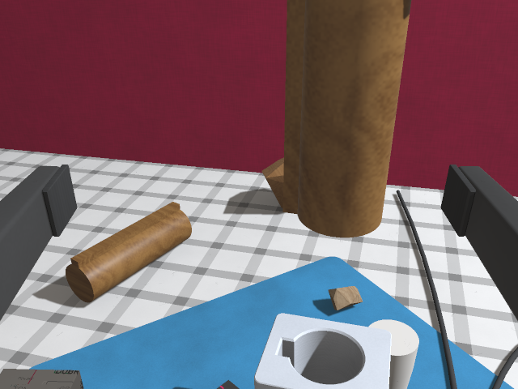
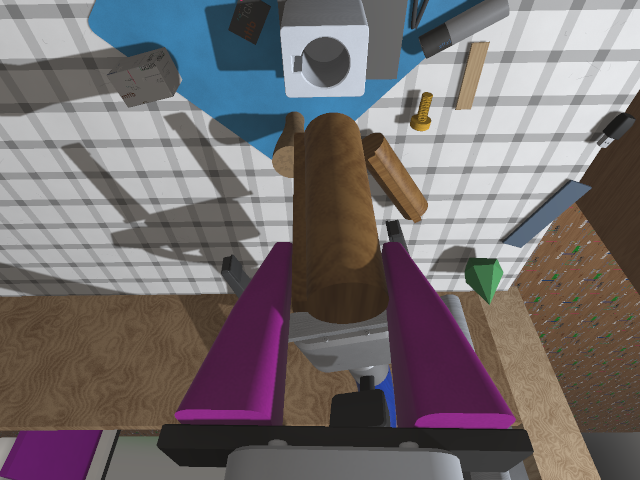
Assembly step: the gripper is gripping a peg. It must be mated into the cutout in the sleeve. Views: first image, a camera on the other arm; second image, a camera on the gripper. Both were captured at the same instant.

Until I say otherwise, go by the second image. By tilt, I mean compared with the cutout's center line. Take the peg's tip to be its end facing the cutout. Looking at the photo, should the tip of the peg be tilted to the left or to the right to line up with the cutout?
To the right.
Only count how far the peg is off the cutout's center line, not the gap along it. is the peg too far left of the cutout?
no
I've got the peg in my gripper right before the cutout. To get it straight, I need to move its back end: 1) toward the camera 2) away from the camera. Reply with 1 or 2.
1
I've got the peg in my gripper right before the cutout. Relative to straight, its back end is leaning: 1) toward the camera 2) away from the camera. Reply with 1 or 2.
2
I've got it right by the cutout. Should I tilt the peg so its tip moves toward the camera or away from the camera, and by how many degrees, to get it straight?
Tip away from the camera, 2.8°
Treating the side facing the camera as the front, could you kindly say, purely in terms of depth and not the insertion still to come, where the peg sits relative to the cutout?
Behind it
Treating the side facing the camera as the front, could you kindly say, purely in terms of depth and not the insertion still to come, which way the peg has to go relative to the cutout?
Toward the front
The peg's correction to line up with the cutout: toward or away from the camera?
Toward
